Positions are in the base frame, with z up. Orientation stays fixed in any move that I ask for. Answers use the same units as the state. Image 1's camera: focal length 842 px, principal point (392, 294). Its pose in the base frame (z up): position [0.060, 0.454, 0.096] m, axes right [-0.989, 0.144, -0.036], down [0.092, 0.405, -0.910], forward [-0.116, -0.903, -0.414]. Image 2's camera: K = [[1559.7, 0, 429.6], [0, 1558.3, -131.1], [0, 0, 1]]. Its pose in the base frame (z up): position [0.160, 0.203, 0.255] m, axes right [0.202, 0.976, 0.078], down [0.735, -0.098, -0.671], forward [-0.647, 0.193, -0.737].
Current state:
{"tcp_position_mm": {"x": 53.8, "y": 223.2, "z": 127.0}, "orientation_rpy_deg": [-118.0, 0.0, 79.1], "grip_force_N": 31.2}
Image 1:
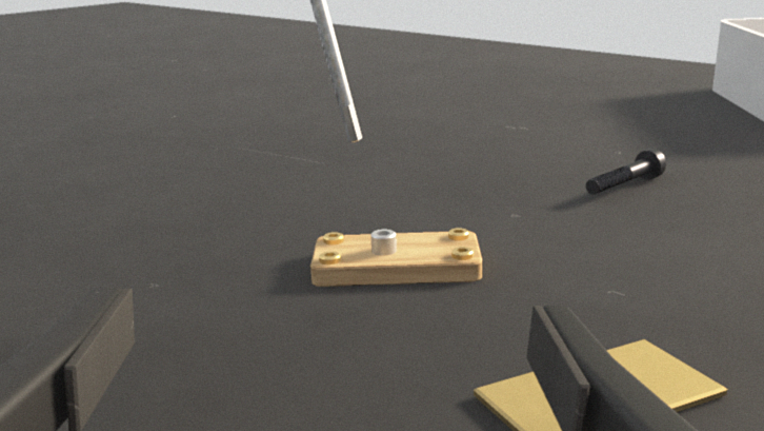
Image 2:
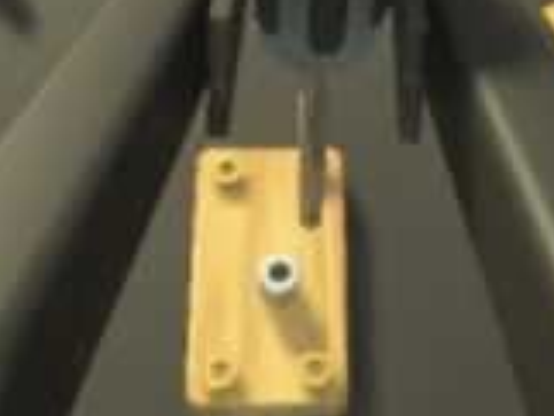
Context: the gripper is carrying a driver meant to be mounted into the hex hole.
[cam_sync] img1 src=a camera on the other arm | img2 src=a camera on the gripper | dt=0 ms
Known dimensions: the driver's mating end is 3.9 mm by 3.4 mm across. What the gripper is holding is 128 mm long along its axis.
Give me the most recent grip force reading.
31.2 N

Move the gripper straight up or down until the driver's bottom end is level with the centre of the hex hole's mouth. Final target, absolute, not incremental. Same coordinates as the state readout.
{"x": 53.8, "y": 223.2, "z": 97.8}

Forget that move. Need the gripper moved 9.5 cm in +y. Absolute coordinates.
{"x": 53.8, "y": 318.2, "z": 127.0}
